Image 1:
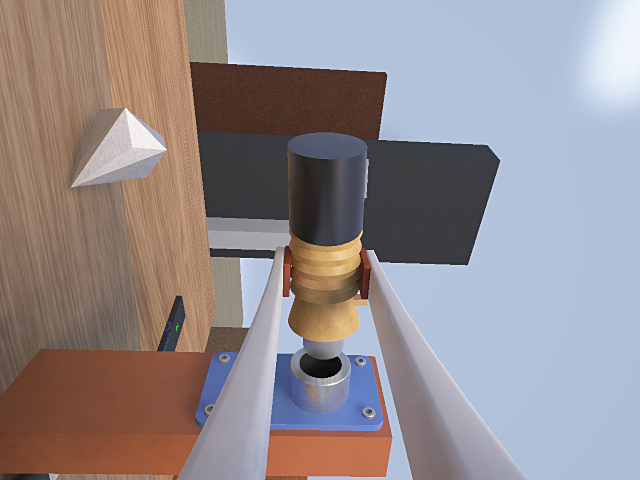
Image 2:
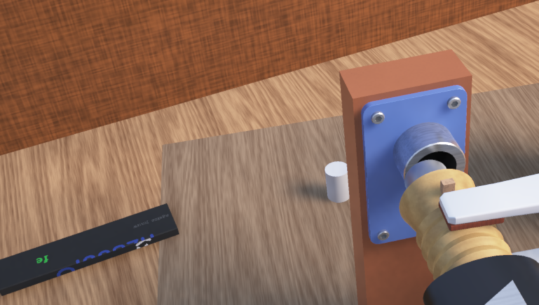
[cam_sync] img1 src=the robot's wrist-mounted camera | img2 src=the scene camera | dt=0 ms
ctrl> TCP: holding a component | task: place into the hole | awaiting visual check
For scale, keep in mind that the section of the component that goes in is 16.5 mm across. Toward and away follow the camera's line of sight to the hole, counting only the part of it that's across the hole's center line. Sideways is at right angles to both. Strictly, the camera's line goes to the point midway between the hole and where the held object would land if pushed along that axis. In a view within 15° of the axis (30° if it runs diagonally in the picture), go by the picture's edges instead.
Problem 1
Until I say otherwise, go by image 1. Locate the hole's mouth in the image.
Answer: (320, 363)
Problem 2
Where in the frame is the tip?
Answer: (323, 346)
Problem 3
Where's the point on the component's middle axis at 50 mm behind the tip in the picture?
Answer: (325, 234)
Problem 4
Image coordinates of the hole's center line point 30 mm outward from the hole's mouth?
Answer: (324, 299)
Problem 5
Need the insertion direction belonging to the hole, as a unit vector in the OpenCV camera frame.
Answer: [-0.05, 0.91, 0.42]
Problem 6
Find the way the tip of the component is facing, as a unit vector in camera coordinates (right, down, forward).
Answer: [-0.01, 0.91, 0.42]
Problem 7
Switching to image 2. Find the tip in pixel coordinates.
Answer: (425, 176)
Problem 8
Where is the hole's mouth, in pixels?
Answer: (435, 169)
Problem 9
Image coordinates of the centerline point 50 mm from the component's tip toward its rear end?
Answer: (476, 274)
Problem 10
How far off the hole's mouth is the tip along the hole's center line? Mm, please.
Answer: 4.0 mm
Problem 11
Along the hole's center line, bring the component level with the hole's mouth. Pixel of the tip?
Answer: (421, 169)
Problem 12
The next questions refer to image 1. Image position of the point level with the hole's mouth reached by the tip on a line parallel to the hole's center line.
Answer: (322, 354)
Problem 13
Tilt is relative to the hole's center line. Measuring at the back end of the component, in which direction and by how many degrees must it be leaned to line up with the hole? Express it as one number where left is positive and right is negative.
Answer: -2.3°
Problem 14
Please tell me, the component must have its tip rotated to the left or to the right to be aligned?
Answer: To the left.
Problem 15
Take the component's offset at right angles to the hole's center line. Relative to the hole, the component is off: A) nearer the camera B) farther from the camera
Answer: B
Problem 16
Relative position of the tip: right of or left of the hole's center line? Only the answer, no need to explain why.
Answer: Right
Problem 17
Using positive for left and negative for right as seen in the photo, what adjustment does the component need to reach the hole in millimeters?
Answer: +0.7 mm
